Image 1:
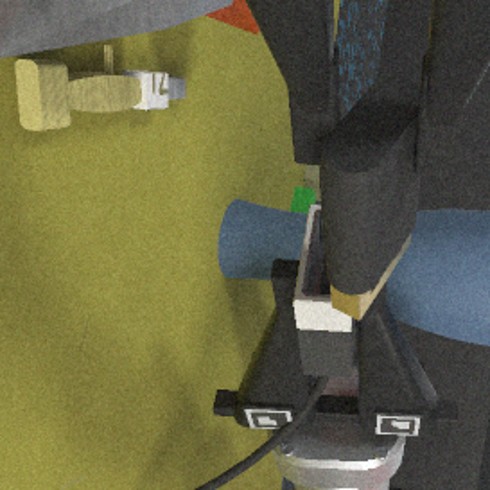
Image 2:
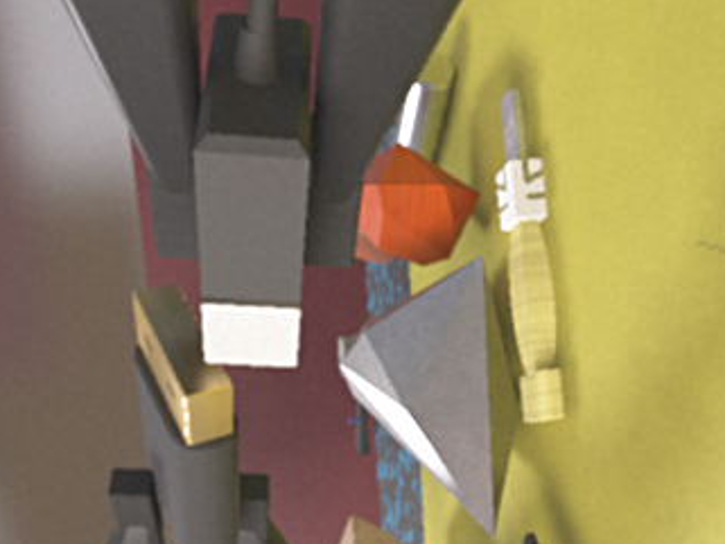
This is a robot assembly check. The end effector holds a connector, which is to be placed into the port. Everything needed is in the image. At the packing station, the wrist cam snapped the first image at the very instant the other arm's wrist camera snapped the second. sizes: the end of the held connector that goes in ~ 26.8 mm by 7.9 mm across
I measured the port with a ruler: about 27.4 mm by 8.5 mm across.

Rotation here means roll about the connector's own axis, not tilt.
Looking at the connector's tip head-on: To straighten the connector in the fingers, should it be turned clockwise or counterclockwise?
clockwise

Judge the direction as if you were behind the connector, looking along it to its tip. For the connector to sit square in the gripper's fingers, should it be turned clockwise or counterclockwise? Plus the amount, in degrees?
counterclockwise, 25.1 degrees

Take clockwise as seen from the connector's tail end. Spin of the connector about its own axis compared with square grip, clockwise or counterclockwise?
clockwise

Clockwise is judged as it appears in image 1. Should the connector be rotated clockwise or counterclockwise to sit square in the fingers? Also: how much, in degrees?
counterclockwise, 25.1 degrees
